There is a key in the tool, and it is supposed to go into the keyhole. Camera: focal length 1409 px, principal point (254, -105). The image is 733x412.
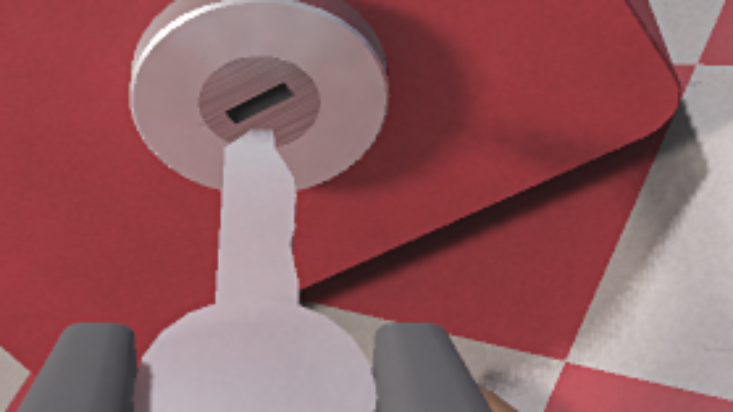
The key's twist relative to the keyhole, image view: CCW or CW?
CW
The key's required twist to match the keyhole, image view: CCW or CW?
CCW
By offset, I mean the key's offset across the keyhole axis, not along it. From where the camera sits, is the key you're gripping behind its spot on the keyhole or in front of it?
In front
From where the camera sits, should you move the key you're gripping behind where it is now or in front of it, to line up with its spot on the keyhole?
Behind
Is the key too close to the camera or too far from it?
Too close
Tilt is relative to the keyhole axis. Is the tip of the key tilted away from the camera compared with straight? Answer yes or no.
yes
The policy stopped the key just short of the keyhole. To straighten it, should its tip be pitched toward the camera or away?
Its tip should be pitched toward the camera.
